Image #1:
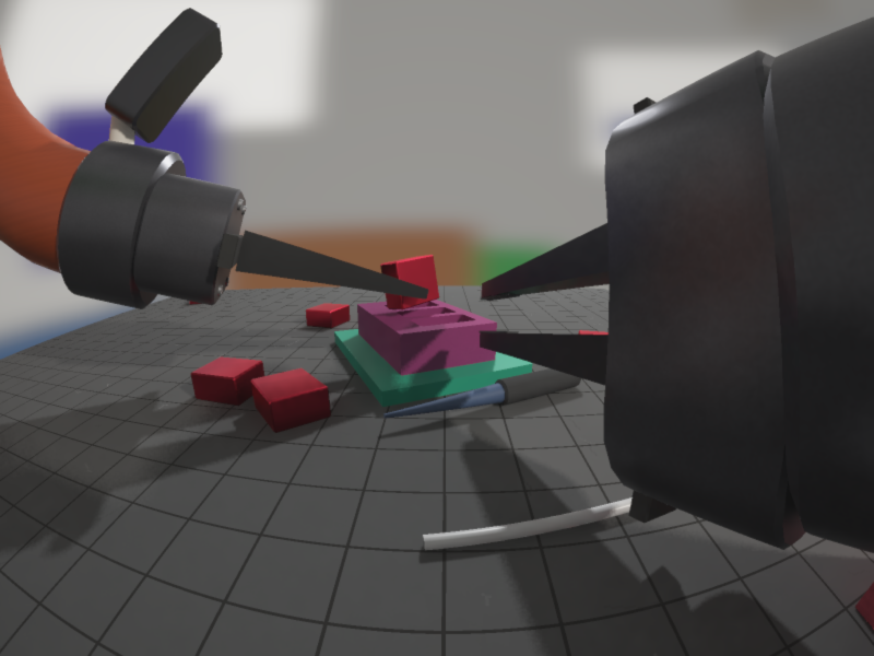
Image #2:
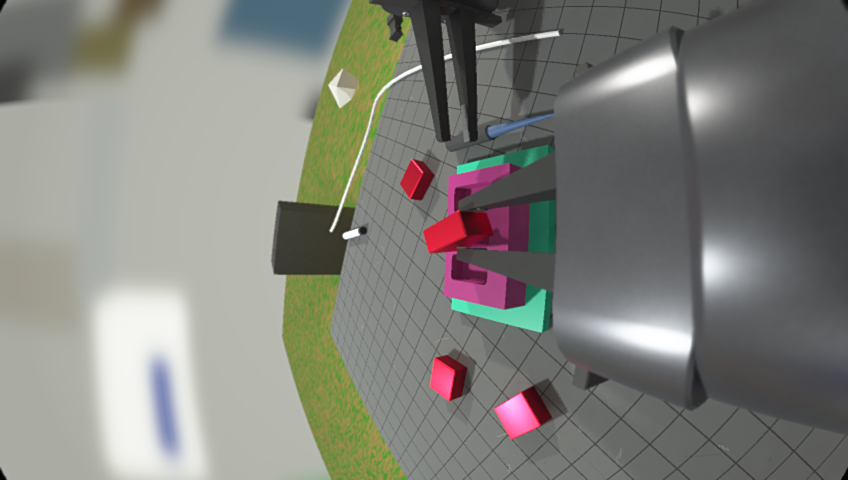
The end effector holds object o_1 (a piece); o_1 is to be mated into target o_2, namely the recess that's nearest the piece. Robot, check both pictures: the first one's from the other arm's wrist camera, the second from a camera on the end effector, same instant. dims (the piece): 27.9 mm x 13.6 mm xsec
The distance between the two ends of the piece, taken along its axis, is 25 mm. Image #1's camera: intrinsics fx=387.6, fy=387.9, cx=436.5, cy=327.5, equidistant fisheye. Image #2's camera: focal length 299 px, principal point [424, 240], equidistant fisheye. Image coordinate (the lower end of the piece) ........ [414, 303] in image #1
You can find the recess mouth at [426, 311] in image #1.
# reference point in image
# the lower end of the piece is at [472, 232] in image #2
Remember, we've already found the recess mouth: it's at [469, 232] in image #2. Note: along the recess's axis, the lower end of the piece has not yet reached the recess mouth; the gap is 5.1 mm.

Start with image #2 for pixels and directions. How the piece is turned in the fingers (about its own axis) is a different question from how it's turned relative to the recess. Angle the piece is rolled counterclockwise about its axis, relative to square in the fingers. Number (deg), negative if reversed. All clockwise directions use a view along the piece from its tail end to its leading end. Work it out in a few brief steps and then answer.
Across its leading end, its midline runs from [469, 222] to [475, 242]
Square in the fingers, that would run from [472, 221] to [472, 243]
So it's rolled about 21° counterclockwise
So: 21
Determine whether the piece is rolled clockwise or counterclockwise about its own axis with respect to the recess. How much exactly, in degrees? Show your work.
Across its leading end, its midline runs from [469, 222] to [475, 242]
Matched to the recess, that would run from [472, 221] to [472, 243]
So it's rolled about 21° counterclockwise
So: 21° counterclockwise
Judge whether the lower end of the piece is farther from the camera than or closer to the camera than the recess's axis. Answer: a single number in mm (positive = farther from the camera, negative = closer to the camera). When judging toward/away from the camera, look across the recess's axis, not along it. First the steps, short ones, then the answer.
Image #2: leading end at [472, 232], recess at [469, 232]
Image #1: leading end at [414, 303], recess at [426, 311]
Let g be the gap along the axis, d the offset away from image #2's camera, and s the offset downward in image #2
s ≈ -0.4 mm
In image #2 it looks -1.2 mm out along the axis: 0.71 g + 0.7 d = -1.2
In image #1 it looks -6.4 mm across the axis (right is positive): 0.94 d - 0.34 s = -6.4
Solving: g = 5.2 mm, d = -7.0 mm
So: -7.0
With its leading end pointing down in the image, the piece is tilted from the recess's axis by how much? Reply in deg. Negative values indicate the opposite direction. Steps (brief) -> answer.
Leading end at [472, 232]
20 mm back along its center line: [448, 233]
If it were straight, that would be at [445, 230]
The difference has a component of 2.7 px down in the image
At about 1.91 px/mm, that's 2.7 / 1.91 = 1.4 mm
Its tail end leans asin(1.4 / 20) = 4° that way, so its leading end points up in the image
So: -4
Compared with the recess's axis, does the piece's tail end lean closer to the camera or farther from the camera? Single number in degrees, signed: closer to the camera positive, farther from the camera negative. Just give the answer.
7
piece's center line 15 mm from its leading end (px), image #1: [409, 276]
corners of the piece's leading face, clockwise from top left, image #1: [388, 309], [423, 298], [438, 298], [403, 309]
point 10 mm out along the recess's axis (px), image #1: [425, 294]
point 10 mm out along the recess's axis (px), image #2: [457, 231]
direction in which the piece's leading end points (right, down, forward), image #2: [0.73, -0.04, 0.68]
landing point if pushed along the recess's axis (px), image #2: [478, 232]
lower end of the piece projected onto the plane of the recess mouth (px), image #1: [414, 313]
